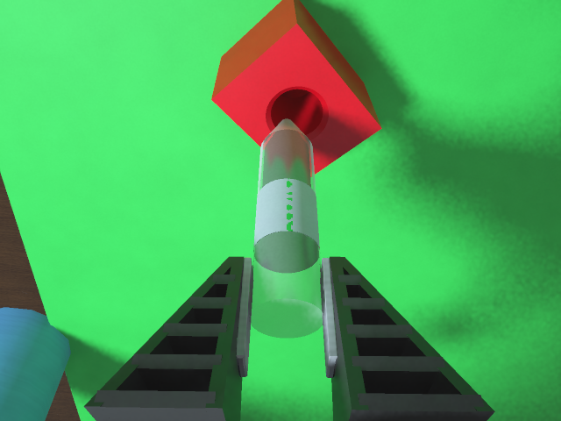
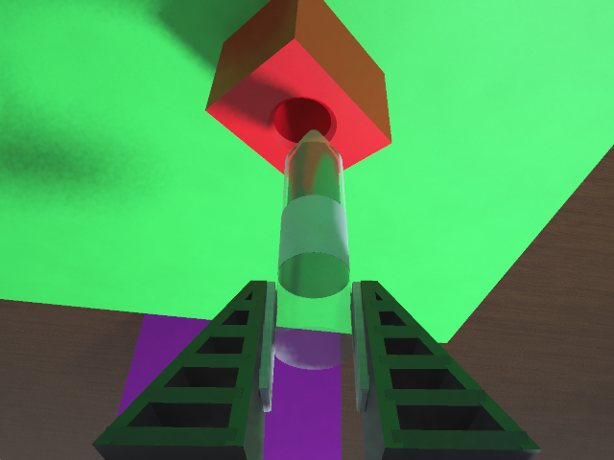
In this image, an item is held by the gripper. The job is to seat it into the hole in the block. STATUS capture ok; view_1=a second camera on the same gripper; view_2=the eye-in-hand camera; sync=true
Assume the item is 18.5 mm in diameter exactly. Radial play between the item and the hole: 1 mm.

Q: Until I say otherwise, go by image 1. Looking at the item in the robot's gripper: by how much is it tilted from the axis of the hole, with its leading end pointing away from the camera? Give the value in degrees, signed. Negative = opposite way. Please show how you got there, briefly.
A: If it were straight, the item would be seen about 29° from end-on
It's seen about 34° from end-on
Its tail end leans 34 - 29 = 5° farther from the camera, so its leading end points closer to the camera
Answer: -5
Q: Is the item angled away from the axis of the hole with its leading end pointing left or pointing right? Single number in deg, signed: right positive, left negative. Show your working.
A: Leading end at (286, 124)
50 mm back along its center line: (286, 220)
If it were straight, that would be at (291, 207)
The difference has a component of 6.2 px left
At about 3.39 px/mm, that's 6.2 / 3.39 = 1.8 mm
Its tail end leans asin(1.8 / 50) = 2° that way, so its leading end points right
Answer: 2
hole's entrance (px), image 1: (297, 116)
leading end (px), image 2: (313, 135)
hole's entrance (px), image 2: (302, 125)
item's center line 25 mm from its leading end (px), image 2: (313, 181)
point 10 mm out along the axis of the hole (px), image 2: (300, 144)
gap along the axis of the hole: 5.5 mm
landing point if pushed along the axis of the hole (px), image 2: (314, 125)
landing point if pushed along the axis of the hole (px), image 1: (286, 117)
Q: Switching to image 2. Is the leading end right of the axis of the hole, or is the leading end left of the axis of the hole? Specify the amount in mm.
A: 4.2 mm right
